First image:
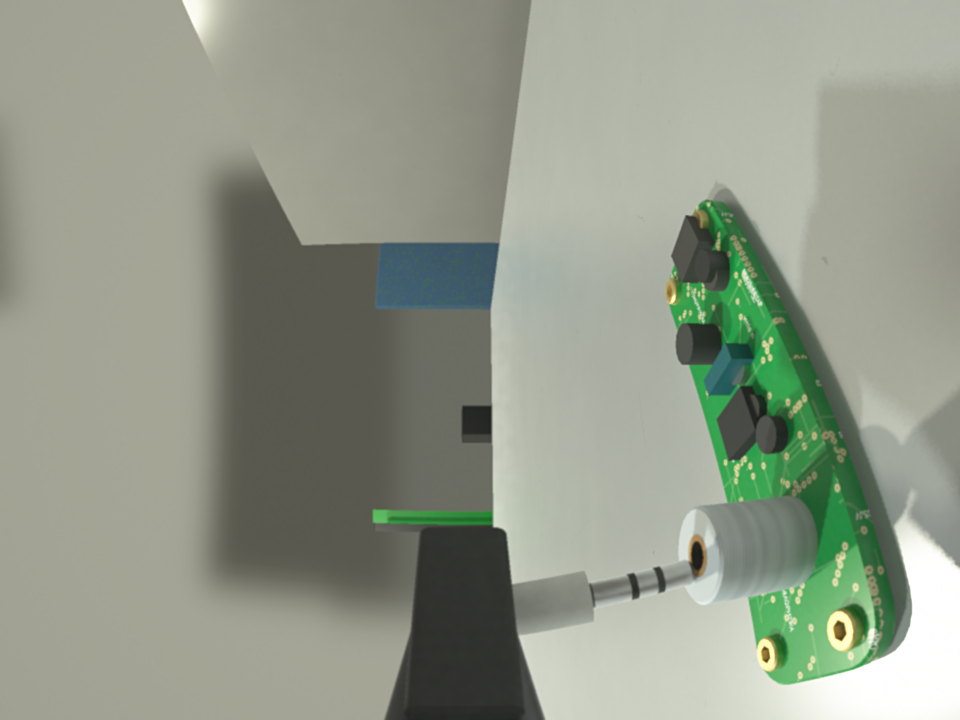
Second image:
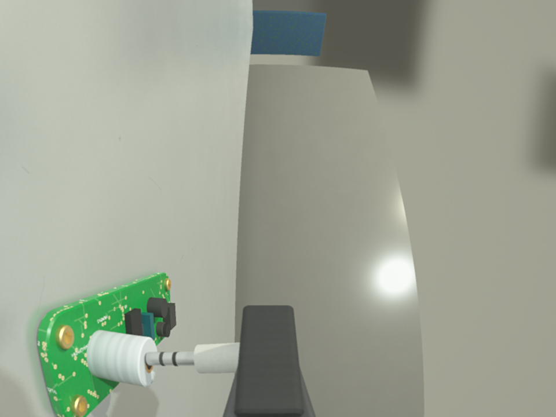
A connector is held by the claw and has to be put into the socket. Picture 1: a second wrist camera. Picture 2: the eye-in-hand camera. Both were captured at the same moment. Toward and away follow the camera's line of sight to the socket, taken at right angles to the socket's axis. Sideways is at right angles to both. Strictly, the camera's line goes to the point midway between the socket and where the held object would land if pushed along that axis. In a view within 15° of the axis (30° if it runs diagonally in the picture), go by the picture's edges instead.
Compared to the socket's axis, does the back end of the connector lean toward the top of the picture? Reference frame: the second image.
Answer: yes
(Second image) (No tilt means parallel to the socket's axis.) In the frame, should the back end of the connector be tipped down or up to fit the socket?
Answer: down
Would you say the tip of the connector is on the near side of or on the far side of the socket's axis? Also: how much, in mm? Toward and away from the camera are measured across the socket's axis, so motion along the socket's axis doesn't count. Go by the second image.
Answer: 2.2 mm to the near side
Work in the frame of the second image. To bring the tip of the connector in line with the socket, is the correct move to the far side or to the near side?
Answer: far side
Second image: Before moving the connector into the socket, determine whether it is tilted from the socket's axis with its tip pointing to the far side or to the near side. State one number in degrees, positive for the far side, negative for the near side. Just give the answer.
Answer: +9.5
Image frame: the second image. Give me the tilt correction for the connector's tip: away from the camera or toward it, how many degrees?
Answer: Toward the camera, 9.5°
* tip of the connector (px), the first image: (691, 571)
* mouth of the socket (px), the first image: (697, 555)
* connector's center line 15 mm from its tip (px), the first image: (580, 597)
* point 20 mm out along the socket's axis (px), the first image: (545, 568)
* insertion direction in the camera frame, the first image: [1.00, 0.00, 0.04]
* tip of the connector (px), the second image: (147, 358)
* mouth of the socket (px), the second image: (149, 362)
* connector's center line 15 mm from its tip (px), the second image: (203, 358)
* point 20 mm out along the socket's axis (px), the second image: (227, 369)
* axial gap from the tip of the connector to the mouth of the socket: 0.4 mm
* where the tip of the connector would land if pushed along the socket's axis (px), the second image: (146, 358)
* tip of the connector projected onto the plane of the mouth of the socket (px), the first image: (693, 570)
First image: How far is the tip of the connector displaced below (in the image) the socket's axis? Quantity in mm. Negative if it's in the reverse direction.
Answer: +1.9
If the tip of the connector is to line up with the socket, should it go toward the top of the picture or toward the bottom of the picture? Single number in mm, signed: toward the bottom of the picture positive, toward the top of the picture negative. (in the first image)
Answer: -1.9
